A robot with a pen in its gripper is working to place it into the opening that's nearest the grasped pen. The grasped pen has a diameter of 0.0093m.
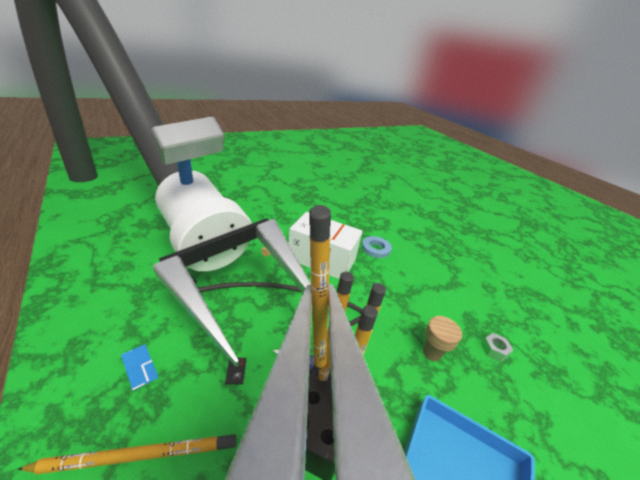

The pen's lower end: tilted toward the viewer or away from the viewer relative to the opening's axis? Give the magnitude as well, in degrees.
Away, 9°
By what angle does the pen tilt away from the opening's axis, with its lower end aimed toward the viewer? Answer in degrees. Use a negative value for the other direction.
-9
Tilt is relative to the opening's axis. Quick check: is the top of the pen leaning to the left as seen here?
Yes.
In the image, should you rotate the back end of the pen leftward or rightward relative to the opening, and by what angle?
Rightward, 6°
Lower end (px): (320, 368)
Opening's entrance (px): (313, 397)
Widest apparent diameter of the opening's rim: 13 px
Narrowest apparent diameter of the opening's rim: 13 px
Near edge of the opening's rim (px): (311, 403)
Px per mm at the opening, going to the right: 1.2
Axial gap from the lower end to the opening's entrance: 40.7 mm
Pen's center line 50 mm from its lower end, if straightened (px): (329, 324)
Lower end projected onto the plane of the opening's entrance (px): (313, 397)
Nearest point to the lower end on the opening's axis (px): (319, 368)
